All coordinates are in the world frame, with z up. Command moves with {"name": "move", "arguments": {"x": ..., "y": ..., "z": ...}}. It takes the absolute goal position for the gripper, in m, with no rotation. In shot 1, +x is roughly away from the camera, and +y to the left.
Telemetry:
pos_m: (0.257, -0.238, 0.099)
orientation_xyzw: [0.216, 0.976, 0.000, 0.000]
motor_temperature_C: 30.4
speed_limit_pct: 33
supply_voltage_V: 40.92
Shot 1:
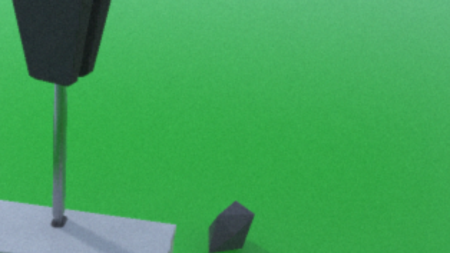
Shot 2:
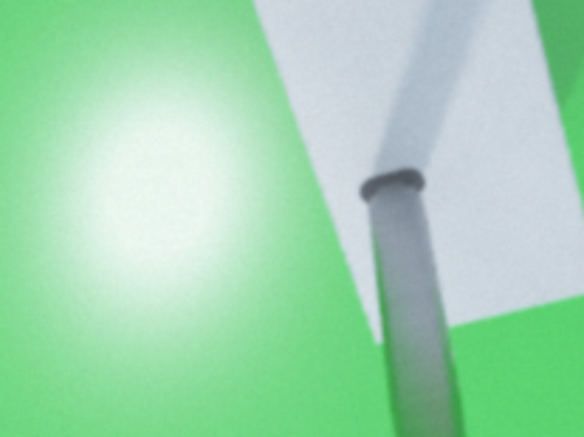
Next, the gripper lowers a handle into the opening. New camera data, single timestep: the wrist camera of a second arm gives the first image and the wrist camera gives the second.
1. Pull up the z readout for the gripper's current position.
0.099
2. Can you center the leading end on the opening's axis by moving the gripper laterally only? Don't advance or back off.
{"name": "move", "arguments": {"x": 0.257, "y": -0.238, "z": 0.099}}
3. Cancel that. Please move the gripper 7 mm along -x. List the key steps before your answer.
Now at (0.257, -0.238, 0.099)
Move by (-0.007, 0.000, 0.000)
x: 0.257 - 0.007 = 0.250
y: -0.238 + 0.000 = -0.238
z: 0.099 + 0.000 = 0.099
Answer: {"name": "move", "arguments": {"x": 0.250, "y": -0.238, "z": 0.099}}
